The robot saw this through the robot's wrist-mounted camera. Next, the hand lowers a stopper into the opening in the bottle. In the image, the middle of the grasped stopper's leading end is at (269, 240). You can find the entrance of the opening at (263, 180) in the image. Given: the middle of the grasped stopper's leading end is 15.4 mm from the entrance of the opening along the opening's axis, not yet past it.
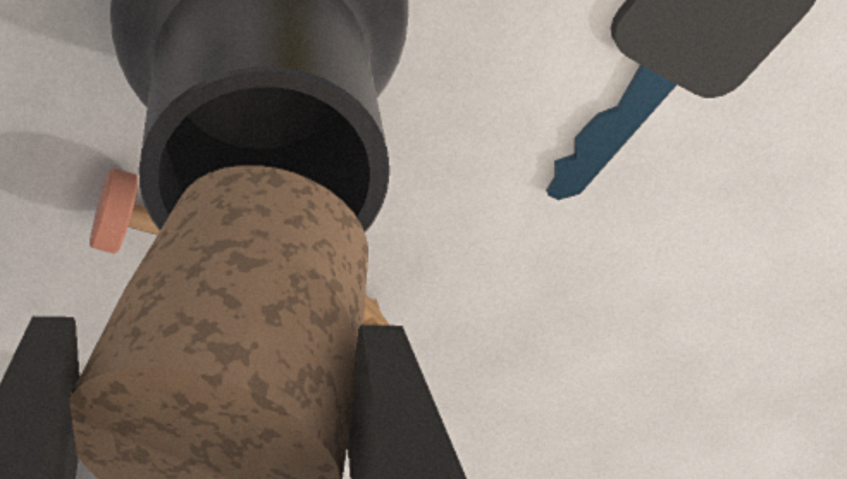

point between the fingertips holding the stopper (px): (215, 372)
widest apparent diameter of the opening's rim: 211 px
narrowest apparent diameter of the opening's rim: 177 px
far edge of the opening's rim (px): (266, 264)
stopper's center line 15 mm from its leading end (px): (233, 351)
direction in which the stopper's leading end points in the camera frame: [0.27, -0.70, 0.66]
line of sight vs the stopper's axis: 48°
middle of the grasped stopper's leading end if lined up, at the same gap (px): (266, 260)
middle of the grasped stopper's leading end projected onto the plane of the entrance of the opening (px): (266, 161)
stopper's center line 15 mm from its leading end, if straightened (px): (273, 335)
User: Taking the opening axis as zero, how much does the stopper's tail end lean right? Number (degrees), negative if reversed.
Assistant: -15
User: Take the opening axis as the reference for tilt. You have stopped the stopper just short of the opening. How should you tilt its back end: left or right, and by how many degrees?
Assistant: Right, 15°
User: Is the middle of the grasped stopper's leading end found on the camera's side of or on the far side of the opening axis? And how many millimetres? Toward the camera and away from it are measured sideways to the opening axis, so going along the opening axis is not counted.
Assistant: 2.6 mm to the camera's side
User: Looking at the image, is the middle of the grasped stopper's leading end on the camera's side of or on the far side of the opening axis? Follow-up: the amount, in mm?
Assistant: 2.6 mm to the camera's side
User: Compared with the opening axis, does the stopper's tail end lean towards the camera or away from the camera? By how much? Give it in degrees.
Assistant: 10° away
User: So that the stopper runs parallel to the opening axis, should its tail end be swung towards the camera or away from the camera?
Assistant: towards
